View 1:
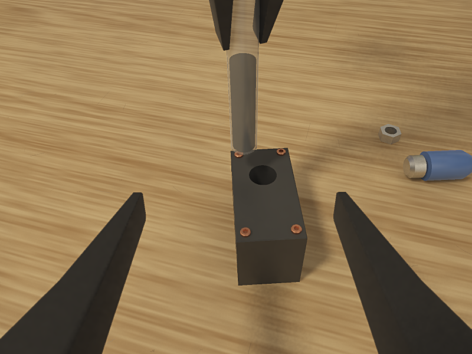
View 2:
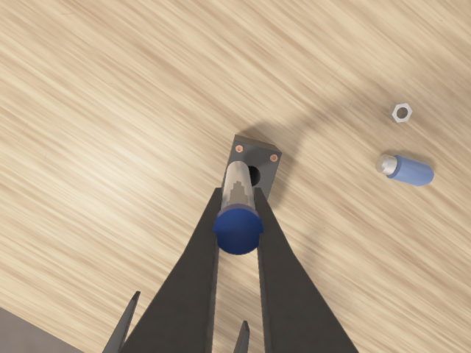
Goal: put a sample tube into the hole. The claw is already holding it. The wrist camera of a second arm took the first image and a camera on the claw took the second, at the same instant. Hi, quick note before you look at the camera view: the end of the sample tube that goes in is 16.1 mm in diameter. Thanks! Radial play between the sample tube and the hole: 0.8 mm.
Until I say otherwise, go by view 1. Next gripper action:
Shift the sample tube 12 mm right and 5 mm closer to the camera. Then guide it straight in.
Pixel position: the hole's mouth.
(262, 174)
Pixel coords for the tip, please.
(243, 146)
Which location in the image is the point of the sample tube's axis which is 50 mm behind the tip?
(242, 74)
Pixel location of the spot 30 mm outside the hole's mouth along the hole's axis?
(264, 139)
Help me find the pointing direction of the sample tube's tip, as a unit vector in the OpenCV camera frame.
[0.03, 0.69, 0.72]
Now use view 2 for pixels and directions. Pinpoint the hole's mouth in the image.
(249, 176)
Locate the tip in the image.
(237, 171)
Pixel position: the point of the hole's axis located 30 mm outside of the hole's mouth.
(251, 186)
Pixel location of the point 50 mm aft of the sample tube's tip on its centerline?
(238, 190)
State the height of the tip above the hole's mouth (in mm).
20 mm
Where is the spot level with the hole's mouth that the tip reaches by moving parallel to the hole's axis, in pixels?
(237, 166)
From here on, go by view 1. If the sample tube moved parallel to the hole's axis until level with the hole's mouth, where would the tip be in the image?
(244, 169)
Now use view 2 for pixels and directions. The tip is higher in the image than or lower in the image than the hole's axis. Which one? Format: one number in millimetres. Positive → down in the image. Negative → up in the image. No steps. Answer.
-9
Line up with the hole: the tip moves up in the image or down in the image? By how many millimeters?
down, 9 mm
